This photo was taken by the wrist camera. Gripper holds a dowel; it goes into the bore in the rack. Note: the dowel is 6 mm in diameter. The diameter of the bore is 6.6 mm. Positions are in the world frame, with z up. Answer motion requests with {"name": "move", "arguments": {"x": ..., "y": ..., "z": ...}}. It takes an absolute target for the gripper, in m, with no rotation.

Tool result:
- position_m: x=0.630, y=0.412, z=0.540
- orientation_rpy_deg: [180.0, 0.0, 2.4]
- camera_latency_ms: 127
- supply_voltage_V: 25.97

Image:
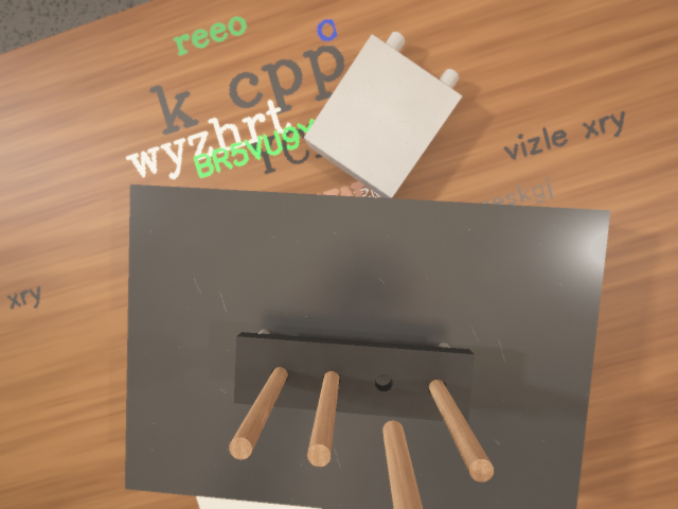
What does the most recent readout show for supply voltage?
25.97 V

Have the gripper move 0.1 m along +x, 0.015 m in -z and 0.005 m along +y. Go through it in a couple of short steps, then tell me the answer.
Now at x=0.630, y=0.412, z=0.540
Move by x=0.100, y=0.005, z=-0.015
x: 0.630 + 0.100 = 0.730
y: 0.412 + 0.005 = 0.417
z: 0.540 - 0.015 = 0.525
So: {"name": "move", "arguments": {"x": 0.730, "y": 0.417, "z": 0.525}}

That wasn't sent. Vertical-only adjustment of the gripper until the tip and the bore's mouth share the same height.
{"name": "move", "arguments": {"x": 0.630, "y": 0.412, "z": 0.510}}
